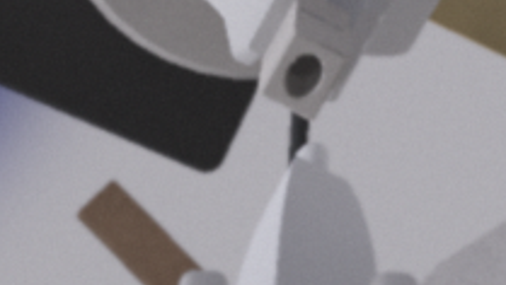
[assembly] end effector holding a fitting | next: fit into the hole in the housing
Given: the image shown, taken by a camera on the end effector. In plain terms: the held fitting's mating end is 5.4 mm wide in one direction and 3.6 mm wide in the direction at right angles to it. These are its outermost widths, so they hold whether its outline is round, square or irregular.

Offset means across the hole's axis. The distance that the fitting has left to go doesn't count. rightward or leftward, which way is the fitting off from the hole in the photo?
rightward
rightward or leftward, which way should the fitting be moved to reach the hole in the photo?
leftward
